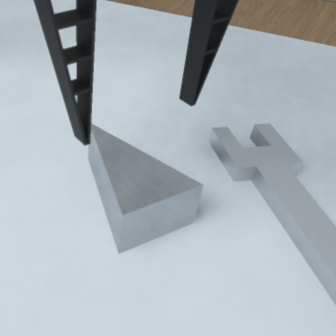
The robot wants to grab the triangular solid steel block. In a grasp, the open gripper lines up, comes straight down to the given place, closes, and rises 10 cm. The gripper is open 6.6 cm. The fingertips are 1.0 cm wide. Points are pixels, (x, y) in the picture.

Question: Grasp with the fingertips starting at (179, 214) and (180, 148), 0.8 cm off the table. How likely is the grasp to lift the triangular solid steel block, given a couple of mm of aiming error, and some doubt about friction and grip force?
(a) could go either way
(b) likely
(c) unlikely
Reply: c
